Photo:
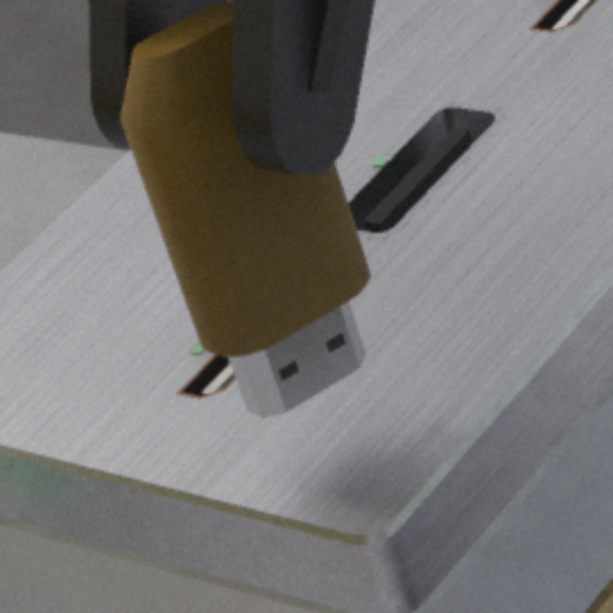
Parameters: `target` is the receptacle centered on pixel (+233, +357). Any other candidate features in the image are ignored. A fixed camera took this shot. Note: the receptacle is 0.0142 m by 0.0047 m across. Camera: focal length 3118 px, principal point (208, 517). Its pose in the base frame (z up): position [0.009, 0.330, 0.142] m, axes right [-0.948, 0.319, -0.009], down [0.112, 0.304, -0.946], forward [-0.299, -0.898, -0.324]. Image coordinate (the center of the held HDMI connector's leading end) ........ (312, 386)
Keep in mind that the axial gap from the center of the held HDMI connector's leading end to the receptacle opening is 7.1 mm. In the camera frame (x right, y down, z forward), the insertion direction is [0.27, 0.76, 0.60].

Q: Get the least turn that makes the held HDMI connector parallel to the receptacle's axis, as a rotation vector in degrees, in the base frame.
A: [-8, 2, 3]

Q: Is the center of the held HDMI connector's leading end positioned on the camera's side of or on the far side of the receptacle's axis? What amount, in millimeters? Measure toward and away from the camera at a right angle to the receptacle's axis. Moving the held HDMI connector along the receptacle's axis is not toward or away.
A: 20.5 mm to the camera's side

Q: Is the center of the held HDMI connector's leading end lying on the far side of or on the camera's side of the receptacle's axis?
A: Camera's side

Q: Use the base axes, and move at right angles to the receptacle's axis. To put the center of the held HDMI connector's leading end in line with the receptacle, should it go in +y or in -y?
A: -y

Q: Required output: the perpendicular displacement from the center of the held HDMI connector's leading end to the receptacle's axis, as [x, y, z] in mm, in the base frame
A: [3.5, -21.1, 3.7]

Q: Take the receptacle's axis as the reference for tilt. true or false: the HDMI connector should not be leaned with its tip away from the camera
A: false

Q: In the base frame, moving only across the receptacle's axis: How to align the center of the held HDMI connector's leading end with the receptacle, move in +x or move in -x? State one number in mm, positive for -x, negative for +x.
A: -3.5

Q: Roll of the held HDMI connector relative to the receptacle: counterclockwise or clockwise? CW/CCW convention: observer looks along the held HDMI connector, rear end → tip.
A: Clockwise

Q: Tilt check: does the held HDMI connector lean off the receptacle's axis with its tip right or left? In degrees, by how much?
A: 1 degree right
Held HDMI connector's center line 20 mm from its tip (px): (255, 220)
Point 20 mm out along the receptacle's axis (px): (184, 212)
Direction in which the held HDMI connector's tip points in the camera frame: [0.30, 0.83, 0.46]
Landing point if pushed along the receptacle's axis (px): (329, 439)
